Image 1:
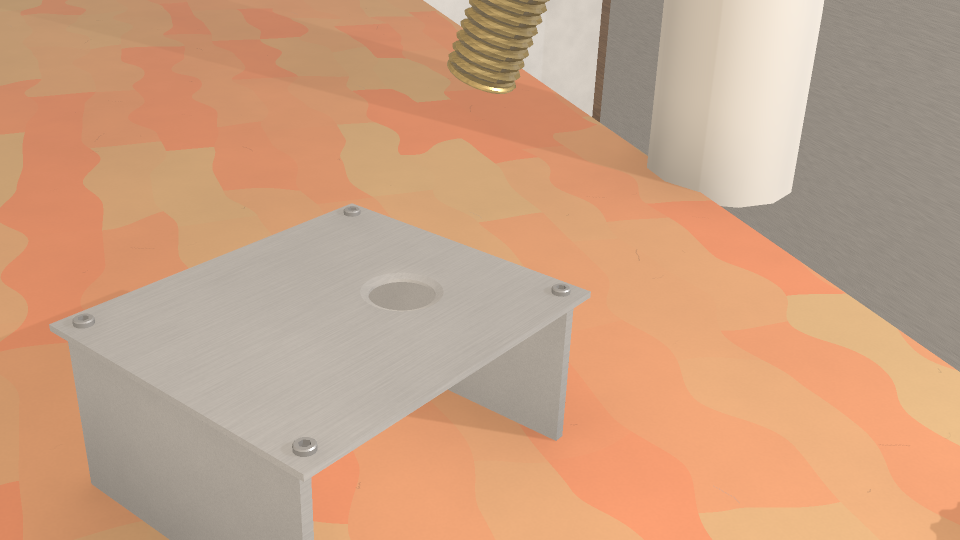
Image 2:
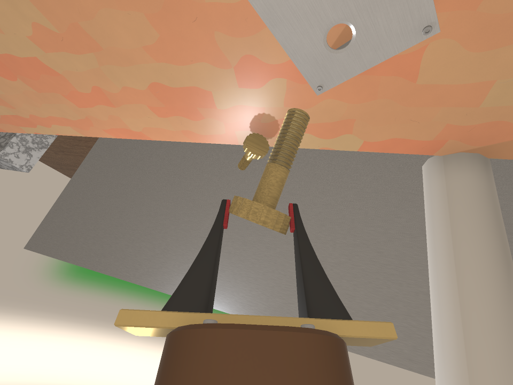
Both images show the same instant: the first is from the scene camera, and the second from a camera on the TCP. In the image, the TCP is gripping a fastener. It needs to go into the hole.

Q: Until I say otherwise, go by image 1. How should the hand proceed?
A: Swing the fastener's tail end 18° left and 6° farther from the camera, pivoting on its tip. Shift the fastener 17 mm left and 13 mm farther from the camera. Then guide it straight in.
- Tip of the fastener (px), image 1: x=480, y=77
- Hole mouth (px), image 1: x=402, y=291
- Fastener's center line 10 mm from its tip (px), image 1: x=496, y=34
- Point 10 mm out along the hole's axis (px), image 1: x=402, y=255
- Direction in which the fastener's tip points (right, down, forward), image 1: [-0.34, 0.79, 0.50]
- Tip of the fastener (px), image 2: x=298, y=114
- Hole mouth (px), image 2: x=339, y=38
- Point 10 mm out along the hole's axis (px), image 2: x=337, y=47
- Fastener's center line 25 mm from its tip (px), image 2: x=285, y=149
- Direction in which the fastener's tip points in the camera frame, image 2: [0.36, -0.93, 0.10]
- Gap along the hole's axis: 59 mm
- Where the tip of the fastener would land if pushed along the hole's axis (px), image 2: x=312, y=57
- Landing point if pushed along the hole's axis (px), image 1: x=471, y=318
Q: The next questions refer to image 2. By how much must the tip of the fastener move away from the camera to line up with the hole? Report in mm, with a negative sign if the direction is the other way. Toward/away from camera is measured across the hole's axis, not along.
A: -15
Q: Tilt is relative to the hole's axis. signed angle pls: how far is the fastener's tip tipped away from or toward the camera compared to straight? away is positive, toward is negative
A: -16°
